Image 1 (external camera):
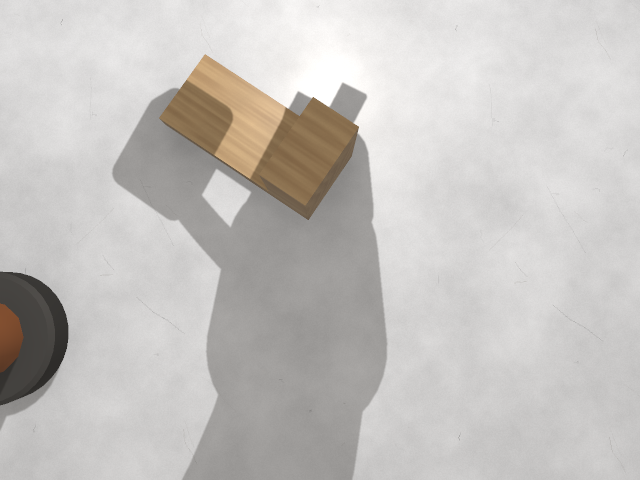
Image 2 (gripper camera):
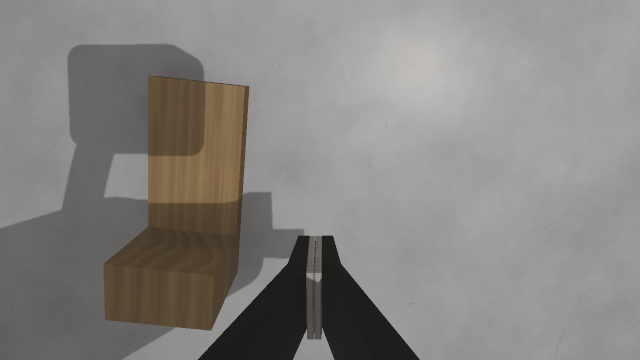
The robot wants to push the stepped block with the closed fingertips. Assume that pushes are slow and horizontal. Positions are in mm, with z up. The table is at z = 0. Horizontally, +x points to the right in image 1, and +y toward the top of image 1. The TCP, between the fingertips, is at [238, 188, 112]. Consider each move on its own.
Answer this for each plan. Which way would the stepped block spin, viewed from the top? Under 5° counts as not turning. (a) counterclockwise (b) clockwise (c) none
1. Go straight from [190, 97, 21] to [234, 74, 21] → a
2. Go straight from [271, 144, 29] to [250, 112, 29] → b
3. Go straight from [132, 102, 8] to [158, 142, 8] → b
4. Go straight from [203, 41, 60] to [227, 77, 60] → a
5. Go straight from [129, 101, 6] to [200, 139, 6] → b
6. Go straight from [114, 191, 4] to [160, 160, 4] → c
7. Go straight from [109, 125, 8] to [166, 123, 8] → b
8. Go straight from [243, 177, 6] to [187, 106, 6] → a
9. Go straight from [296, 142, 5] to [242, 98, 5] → b
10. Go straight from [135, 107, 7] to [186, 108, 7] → b
